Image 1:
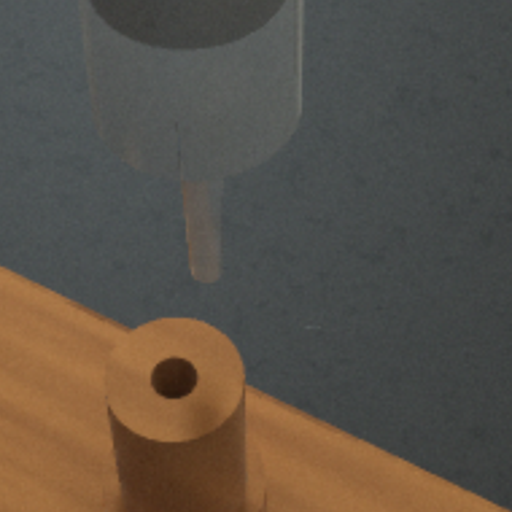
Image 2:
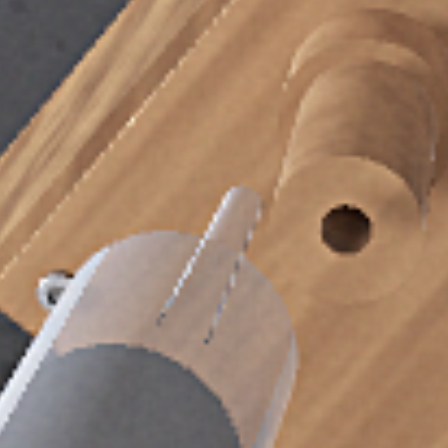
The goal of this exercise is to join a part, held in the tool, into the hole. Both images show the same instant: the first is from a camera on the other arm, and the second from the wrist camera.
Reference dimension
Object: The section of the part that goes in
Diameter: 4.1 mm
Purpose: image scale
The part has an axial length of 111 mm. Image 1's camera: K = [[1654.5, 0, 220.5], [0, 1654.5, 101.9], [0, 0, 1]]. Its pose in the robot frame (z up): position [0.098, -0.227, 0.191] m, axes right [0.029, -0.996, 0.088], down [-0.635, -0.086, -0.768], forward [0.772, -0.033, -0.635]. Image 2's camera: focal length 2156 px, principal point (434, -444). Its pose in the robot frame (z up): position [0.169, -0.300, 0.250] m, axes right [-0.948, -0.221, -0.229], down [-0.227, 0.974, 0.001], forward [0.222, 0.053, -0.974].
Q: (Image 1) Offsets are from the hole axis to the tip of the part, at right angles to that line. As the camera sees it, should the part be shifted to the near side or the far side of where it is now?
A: the near side
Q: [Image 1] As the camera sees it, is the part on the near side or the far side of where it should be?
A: the far side
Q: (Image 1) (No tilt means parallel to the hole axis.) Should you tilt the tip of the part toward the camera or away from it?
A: away
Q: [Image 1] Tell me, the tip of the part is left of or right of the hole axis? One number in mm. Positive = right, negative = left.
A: 4
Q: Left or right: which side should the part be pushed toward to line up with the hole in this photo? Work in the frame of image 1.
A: left
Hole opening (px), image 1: (174, 378)
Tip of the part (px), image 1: (207, 269)
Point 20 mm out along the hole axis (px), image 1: (163, 265)
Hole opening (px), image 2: (346, 230)
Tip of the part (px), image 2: (244, 204)
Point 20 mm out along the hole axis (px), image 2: (322, 346)
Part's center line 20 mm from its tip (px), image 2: (189, 319)
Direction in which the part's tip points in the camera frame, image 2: [0.12, -0.14, 0.98]
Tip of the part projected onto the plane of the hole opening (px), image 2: (253, 175)
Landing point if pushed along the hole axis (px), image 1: (209, 300)
